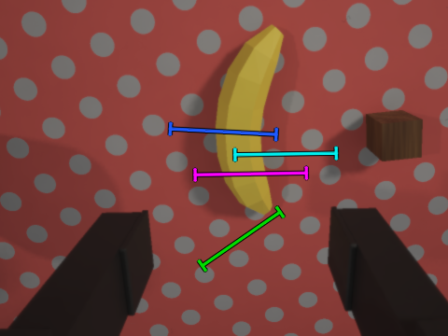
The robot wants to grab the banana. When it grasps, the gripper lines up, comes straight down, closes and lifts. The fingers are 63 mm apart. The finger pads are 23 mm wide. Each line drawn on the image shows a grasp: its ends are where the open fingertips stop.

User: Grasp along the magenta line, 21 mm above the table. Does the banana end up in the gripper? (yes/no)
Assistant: no
